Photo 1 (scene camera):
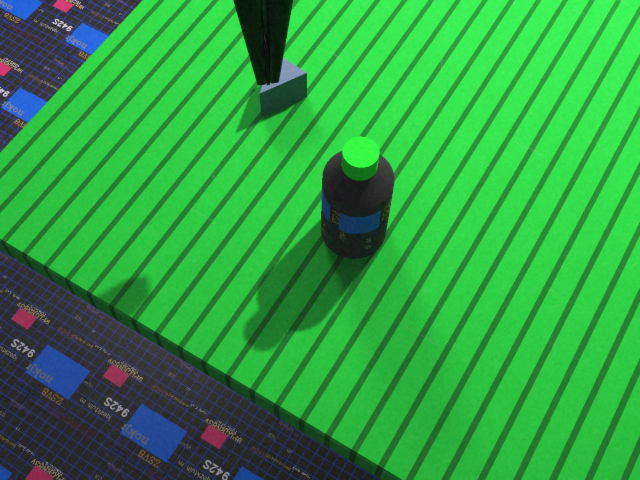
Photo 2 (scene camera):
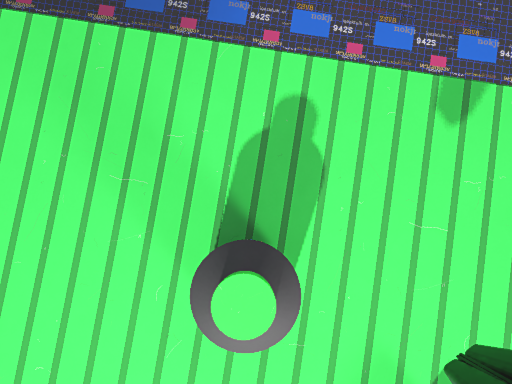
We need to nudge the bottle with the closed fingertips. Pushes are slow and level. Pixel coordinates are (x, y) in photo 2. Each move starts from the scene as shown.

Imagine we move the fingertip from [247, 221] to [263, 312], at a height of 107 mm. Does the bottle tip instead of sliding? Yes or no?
Yes

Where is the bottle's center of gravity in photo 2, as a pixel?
[246, 288]

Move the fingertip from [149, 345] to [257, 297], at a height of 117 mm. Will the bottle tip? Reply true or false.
true
